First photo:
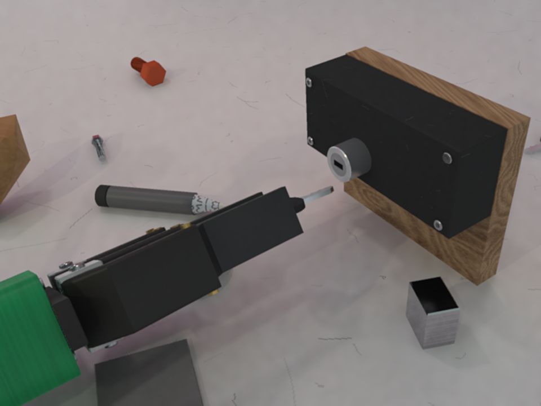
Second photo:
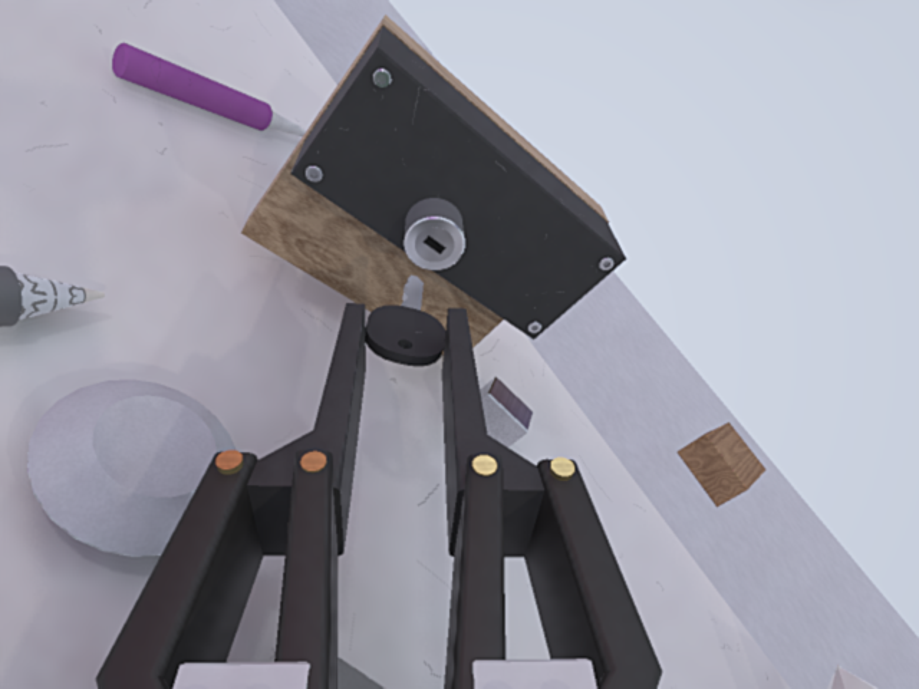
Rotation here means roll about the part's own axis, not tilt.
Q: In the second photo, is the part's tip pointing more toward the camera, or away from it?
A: Away
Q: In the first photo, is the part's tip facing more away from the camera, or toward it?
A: Away
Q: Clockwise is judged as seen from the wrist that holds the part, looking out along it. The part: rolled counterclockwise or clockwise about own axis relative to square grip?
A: Clockwise
